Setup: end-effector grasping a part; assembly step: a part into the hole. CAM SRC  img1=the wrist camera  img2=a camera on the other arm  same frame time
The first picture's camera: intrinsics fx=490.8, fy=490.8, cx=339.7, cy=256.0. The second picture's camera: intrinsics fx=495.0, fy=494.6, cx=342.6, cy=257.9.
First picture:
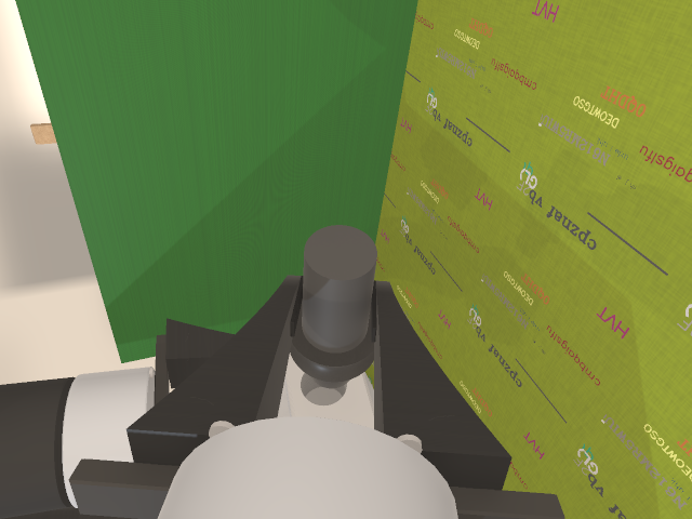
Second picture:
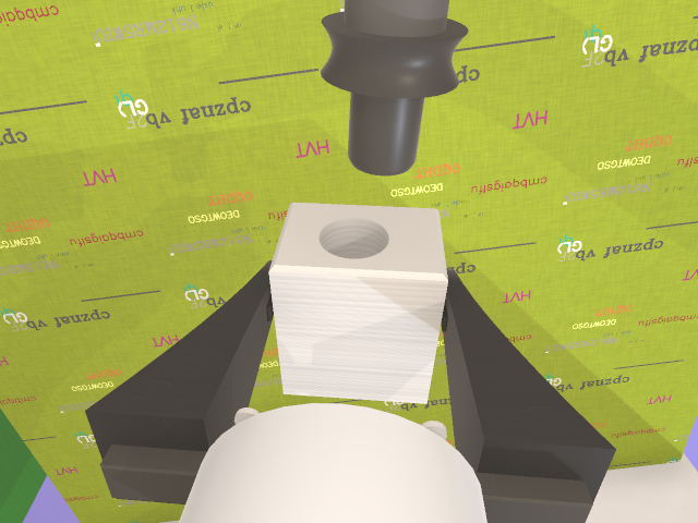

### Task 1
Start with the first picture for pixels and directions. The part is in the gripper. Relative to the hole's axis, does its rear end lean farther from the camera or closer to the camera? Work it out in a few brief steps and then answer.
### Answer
If it were straight, the part would be seen about 29° from end-on
It's seen about 27° from end-on
Its rear end leans 29 - 27 = 2° closer to the camera, so its tip points farther from the camera
Answer: Closer
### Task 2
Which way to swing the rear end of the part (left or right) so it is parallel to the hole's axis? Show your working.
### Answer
Tip at [331, 369]
50 mm back along its center line: [336, 305]
If it were straight, that would be at [332, 301]
The difference has a component of 4.1 px right
At about 2.72 px/mm, that's 4.1 / 2.72 = 1.5 mm
Its rear end leans asin(1.5 / 50) = 2° that way, so its tip points left
Answer: Left
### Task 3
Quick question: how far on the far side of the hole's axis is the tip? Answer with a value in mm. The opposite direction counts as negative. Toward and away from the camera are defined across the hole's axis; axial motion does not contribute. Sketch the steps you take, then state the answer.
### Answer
The first picture: tip at [331, 369], hole at [323, 383]
The second picture: tip at [381, 161], hole at [354, 237]
Let g be the gap along the axis, d the offset away from the first picture's camera, and s the offset to the right in the first picture
s ≈ 3.4 mm
In the first picture it looks 6.1 mm out along the axis: 0.47 g + 0.89 d - 0.01 s = 6.1
In the second picture it looks 22.4 mm out along the axis: 0.81 g + 0.15 d + 0.56 s = 22.4
Solving: g = 26.6 mm, d = -7.2 mm
Answer: -7.2
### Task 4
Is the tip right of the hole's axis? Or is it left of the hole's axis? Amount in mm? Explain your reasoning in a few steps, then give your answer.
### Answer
Tip at [331, 369], hole at [323, 383]
Gap along the axis ≈ 26.5 mm
Pushed straight in, it lands at [330, 397]
Its miss has a component of 7.0 px right
Scale that way ≈ 2.05 px/mm
Offset = 7.0 / 2.05 = 3.4 mm
Answer: Right, 3.4 mm
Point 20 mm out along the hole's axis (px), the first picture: [323, 363]
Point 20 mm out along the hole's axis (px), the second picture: [354, 183]
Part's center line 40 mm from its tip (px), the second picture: [395, 13]
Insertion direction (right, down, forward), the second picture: [0.00, 0.79, 0.62]
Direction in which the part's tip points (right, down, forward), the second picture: [-0.04, 0.80, 0.60]
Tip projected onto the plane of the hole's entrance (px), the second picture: [377, 234]
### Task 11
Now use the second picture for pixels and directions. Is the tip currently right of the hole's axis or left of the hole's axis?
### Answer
Right
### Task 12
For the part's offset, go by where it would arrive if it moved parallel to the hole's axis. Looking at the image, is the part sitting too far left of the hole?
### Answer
No
